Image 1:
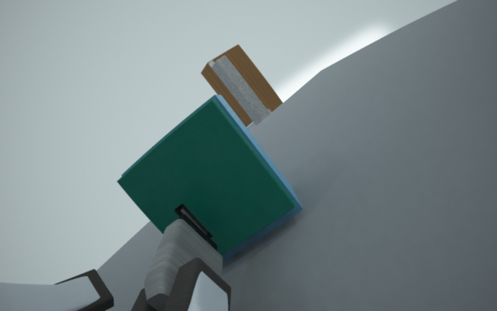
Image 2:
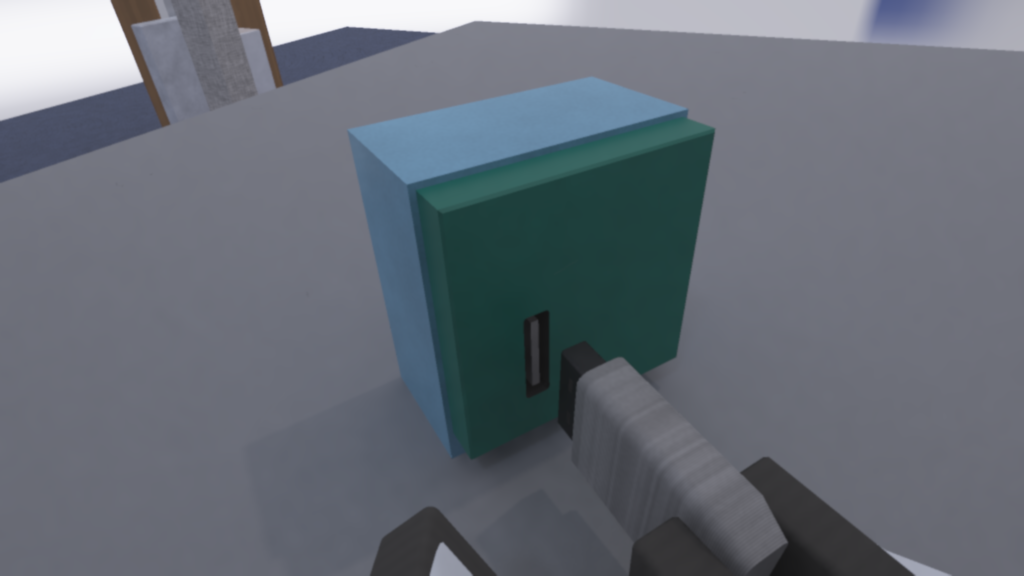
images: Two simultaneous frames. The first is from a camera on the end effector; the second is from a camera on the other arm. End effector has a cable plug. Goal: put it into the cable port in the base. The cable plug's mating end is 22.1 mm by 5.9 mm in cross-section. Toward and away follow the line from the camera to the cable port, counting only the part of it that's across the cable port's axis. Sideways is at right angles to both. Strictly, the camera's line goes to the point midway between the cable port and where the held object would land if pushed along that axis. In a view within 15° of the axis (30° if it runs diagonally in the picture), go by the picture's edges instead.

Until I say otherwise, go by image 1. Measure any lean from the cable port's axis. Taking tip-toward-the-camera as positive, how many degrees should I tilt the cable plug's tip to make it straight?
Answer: -2.8 degrees

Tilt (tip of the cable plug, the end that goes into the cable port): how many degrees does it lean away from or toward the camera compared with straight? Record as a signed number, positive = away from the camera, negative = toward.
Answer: -2.8°

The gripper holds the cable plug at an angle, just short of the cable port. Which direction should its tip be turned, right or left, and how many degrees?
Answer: Right, 2.9 degrees

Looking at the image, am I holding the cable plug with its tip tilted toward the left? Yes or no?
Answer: Yes

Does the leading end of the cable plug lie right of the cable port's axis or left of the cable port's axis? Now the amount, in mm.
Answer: 3 mm right

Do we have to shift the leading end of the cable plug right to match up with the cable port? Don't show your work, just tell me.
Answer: No

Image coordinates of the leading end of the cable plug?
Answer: x=197, y=233

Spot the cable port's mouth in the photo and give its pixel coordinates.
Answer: x=193, y=223

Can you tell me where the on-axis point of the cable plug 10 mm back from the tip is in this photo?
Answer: x=194, y=246

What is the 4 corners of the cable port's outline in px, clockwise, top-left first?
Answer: x=173, y=210, x=182, y=203, x=213, y=236, x=204, y=242

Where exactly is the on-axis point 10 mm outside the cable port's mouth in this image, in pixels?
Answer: x=189, y=234

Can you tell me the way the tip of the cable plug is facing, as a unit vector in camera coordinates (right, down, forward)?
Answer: [-0.06, -0.28, 0.96]

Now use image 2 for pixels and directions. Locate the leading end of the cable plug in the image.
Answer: x=570, y=383

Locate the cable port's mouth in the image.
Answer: x=537, y=356

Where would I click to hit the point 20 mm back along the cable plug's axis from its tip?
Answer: x=634, y=457

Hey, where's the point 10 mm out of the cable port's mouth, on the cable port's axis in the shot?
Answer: x=564, y=384

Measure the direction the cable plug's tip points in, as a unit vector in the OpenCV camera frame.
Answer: [-0.50, -0.54, 0.68]

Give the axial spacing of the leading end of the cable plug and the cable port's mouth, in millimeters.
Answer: 9

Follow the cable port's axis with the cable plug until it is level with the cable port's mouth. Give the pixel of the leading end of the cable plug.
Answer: x=547, y=359

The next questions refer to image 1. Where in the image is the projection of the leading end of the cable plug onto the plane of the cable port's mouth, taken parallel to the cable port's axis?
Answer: x=200, y=224

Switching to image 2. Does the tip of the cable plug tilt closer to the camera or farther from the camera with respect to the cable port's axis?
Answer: Closer

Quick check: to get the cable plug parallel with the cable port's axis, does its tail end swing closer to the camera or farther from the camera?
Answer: Closer
